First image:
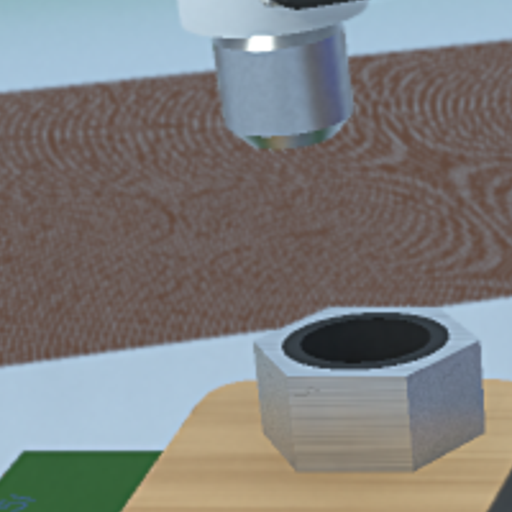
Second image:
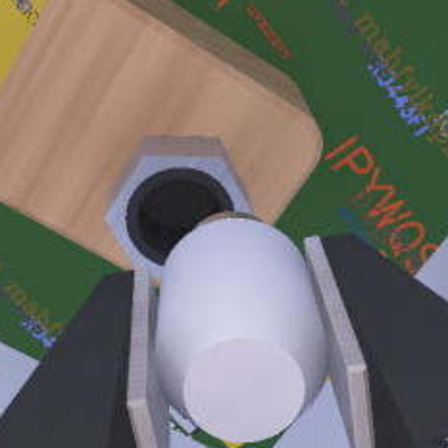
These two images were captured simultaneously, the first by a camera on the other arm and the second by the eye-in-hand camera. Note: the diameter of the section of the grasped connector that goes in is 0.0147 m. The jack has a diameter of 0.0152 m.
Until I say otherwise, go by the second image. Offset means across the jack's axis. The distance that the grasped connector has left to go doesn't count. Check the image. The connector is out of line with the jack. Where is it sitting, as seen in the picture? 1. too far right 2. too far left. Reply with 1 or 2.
1
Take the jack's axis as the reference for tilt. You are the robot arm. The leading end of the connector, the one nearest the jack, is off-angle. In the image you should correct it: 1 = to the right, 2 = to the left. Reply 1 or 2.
2
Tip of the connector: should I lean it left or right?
Left.
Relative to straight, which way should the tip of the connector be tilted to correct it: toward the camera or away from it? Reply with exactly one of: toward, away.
toward
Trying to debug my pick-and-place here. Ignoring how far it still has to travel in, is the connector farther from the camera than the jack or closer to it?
Closer
